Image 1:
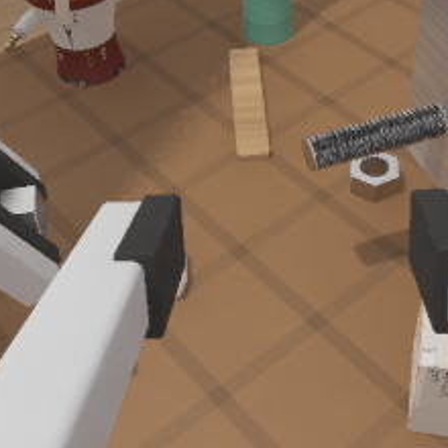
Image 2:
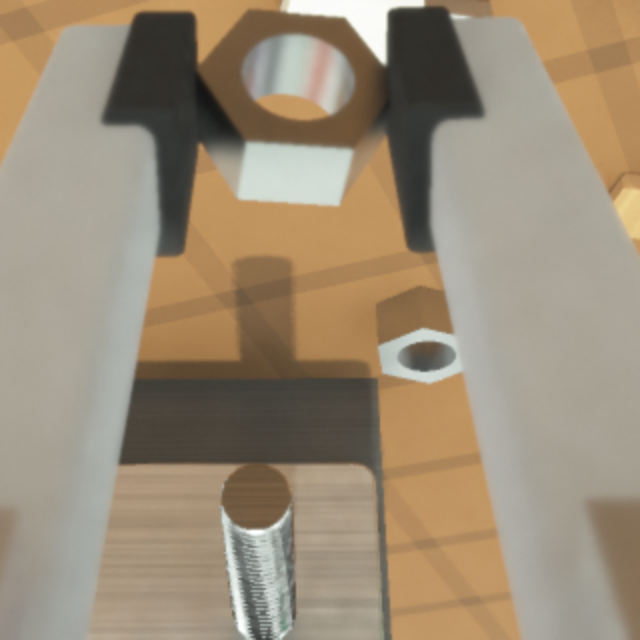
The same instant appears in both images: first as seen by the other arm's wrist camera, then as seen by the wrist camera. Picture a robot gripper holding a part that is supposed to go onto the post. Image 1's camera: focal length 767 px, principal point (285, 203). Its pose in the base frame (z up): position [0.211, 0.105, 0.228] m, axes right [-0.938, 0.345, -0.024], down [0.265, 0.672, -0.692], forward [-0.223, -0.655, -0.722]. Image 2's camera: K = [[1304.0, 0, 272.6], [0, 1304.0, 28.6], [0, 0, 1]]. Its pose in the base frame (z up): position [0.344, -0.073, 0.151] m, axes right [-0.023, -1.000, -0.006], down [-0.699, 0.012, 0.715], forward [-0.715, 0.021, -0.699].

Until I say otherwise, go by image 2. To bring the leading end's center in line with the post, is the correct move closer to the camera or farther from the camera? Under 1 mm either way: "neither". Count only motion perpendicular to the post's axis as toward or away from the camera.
closer
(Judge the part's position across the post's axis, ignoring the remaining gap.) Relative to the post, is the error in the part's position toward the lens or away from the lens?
Away from the lens
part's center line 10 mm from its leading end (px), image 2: (298, 77)
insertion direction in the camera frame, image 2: [0.02, 0.70, 0.71]
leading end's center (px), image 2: (287, 135)
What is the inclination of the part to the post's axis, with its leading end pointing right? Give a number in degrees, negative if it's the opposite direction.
-8
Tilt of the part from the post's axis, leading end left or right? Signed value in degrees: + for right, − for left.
-8
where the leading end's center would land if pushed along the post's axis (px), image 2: (295, 474)
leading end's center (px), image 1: (42, 220)
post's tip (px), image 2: (255, 497)
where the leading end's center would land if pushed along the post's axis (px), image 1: (301, 151)
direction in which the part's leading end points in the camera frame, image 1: [0.98, -0.16, 0.14]
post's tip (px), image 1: (307, 154)
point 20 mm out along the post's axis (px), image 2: (251, 437)
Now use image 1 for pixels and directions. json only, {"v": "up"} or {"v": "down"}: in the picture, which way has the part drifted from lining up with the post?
{"v": "up"}
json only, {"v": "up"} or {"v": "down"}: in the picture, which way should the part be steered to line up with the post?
{"v": "down"}
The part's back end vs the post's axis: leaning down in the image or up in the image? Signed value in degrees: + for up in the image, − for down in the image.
+6
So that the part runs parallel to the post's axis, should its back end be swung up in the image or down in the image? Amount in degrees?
down, 6°
